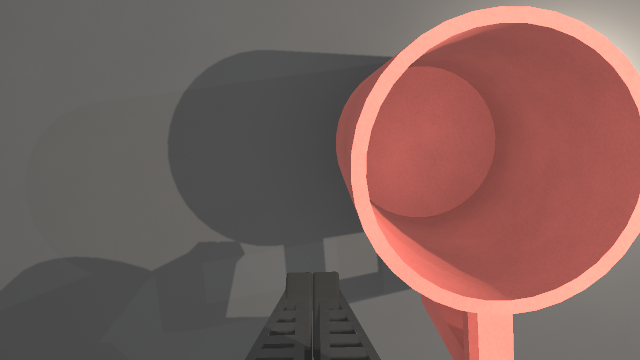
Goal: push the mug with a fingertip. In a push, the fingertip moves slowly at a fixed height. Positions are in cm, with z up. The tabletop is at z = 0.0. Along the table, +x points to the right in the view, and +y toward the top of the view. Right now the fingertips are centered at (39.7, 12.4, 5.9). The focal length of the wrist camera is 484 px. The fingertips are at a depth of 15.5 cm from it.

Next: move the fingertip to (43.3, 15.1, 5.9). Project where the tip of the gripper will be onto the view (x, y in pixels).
(425, 194)

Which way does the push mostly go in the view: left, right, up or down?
right

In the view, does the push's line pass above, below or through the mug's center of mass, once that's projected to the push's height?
Through it

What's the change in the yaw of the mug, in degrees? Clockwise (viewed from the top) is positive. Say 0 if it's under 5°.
0
